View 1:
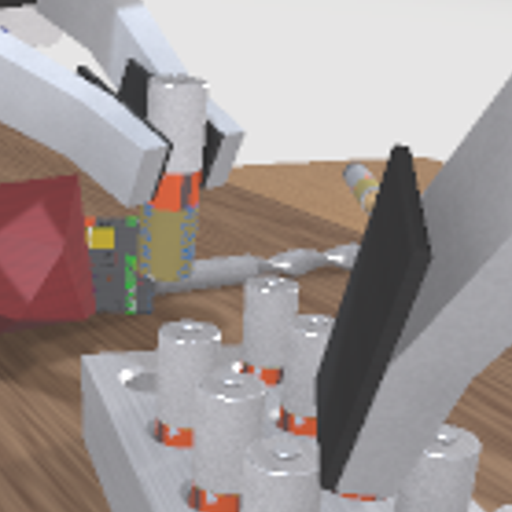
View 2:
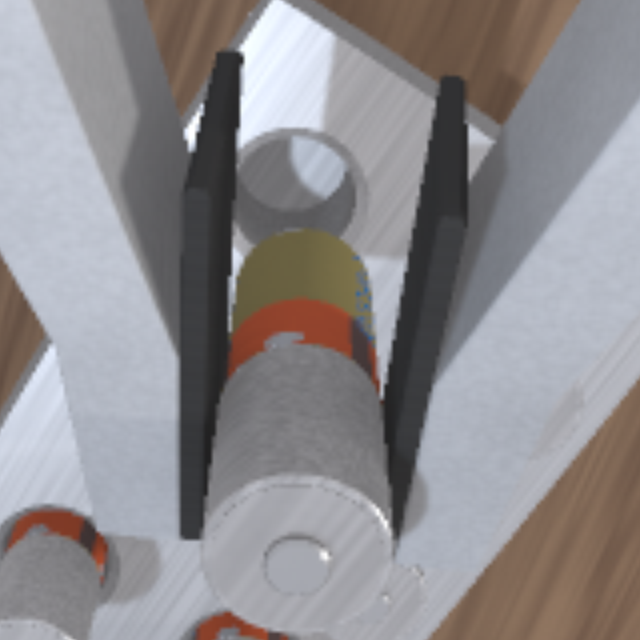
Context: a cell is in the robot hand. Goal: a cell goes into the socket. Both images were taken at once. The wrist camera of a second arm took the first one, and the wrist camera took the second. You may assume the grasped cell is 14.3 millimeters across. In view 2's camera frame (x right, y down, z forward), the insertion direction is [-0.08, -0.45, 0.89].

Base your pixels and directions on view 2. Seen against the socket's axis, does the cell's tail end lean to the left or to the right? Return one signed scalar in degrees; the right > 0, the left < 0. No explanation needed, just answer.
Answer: -2
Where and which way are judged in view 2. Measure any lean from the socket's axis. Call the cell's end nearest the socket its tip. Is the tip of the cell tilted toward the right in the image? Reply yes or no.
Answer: yes
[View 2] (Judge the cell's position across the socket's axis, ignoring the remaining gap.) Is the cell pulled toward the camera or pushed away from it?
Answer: pushed
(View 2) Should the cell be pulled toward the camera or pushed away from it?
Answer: pulled
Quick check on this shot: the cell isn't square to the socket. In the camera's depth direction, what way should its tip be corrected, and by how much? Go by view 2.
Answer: Away from the camera, 4°
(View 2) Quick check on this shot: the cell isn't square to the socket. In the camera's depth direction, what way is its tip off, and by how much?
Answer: Toward the camera, 4°
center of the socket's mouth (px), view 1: (155, 379)
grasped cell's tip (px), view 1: (164, 272)
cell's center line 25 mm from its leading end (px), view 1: (171, 178)
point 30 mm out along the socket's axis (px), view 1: (158, 272)
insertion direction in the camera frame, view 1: [-0.04, 0.90, 0.43]
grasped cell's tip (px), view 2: (302, 290)
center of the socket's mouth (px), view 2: (293, 201)
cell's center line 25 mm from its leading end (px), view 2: (300, 400)
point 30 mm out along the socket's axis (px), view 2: (295, 275)
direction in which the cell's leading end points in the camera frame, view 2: [-0.06, -0.52, 0.85]
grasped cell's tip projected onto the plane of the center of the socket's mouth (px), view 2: (299, 213)
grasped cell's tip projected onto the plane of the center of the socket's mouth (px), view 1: (161, 379)
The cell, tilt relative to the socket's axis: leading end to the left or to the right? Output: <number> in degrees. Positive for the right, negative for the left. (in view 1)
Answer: -2
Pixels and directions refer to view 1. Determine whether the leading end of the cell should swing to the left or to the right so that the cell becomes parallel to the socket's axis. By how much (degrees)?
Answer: 2° right
